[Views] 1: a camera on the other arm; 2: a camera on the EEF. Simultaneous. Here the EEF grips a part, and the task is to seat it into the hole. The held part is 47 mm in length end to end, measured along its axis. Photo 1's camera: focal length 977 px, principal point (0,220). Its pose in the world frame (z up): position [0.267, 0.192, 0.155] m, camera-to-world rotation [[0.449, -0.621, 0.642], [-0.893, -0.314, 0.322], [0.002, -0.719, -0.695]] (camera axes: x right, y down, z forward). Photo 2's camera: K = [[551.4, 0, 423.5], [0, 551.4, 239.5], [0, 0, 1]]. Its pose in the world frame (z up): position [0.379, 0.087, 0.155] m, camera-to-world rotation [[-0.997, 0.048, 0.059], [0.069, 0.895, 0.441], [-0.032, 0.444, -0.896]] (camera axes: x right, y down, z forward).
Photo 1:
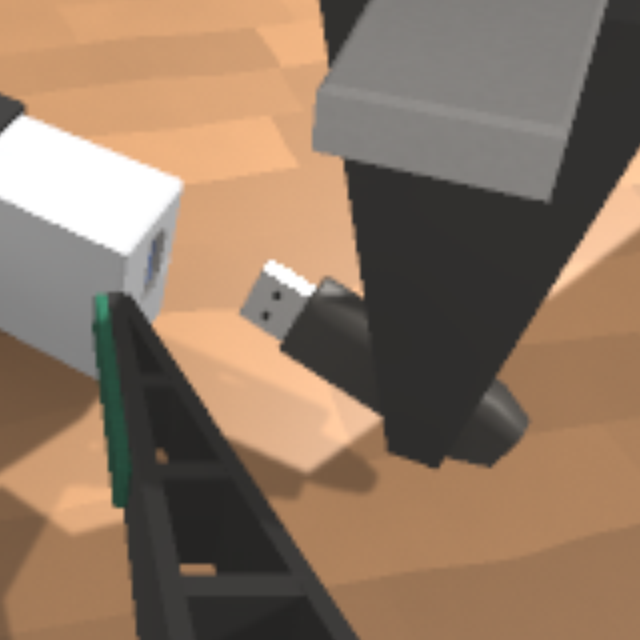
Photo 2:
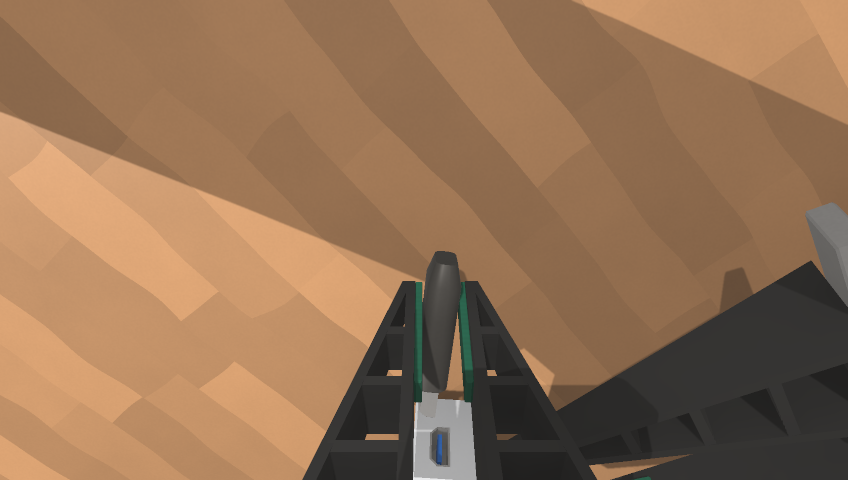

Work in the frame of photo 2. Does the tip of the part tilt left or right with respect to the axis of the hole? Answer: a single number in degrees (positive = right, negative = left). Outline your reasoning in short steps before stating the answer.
Tip at (426,403)
30 mm back along its center line: (438,312)
If it were straight, that would be at (432,320)
The difference has a component of 5.0 px right
At about 3.56 px/mm, that's 5.0 / 3.56 = 1.4 mm
Its back end leans asin(1.4 / 30) = 3° that way, so its tip points left
Answer: -3
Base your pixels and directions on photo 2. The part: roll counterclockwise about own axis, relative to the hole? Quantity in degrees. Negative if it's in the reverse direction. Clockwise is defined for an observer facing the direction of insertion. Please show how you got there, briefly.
Across its tip, its midline runs from (419,402) to (434,403)
Matched to the hole, that would run from (419,402) to (434,404)
So it's rolled about 2° counterclockwise
Answer: 2
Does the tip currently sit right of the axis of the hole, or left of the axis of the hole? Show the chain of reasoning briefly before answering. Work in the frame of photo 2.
Tip at (426,403), hole at (439,446)
Gap along the axis ≈ 17.2 mm
Pushed straight in, it lands at (423,445)
Its miss has a component of 16.3 px left
Scale that way ≈ 3.18 px/mm
Offset = 16.3 / 3.18 = 5.1 mm
Answer: left
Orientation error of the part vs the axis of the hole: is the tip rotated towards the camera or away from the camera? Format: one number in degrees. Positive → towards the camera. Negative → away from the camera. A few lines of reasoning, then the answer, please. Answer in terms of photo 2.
If it were straight, the part would be seen about 47° from end-on
It's seen about 56° from end-on
Its back end leans 56 - 47 = 9° away from the camera, so its tip points towards the camera
Answer: 9
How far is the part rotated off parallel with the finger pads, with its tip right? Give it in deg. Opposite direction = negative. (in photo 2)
-7
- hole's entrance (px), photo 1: (154,262)
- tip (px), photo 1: (255,284)
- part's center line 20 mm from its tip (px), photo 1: (358,349)
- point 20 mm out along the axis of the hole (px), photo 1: (258,309)
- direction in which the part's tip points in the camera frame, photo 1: [-0.79, -0.53, 0.32]
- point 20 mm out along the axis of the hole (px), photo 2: (444,397)
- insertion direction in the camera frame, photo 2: [-0.06, 0.89, 0.44]
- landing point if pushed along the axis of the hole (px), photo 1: (167,245)
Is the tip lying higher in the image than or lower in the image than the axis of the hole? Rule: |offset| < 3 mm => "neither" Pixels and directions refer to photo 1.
higher
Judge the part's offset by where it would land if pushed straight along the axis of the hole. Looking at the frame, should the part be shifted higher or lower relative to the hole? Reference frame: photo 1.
Lower
